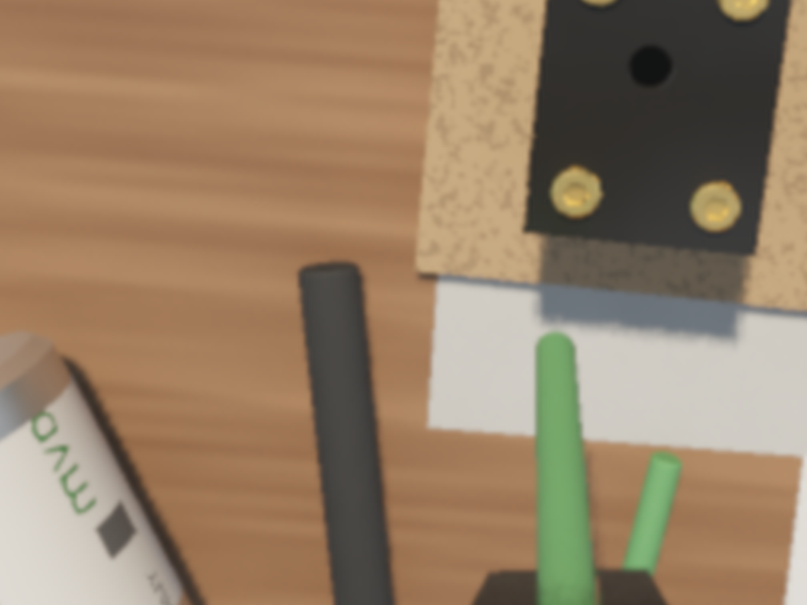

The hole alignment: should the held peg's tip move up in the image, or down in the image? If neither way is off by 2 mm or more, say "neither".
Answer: Up

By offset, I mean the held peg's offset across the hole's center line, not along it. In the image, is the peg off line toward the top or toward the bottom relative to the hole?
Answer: Toward the bottom

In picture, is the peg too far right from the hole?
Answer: No

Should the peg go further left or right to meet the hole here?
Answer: right

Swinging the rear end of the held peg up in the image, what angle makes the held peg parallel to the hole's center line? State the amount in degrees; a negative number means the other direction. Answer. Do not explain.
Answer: 4
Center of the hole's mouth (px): (650, 68)
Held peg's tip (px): (555, 349)
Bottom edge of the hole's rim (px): (650, 89)
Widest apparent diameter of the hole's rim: 44 px
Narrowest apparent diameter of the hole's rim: 43 px
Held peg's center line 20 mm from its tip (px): (559, 434)
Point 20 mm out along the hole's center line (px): (664, 100)
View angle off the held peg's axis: 23 degrees
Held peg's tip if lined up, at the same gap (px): (657, 85)
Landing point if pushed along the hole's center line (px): (554, 315)
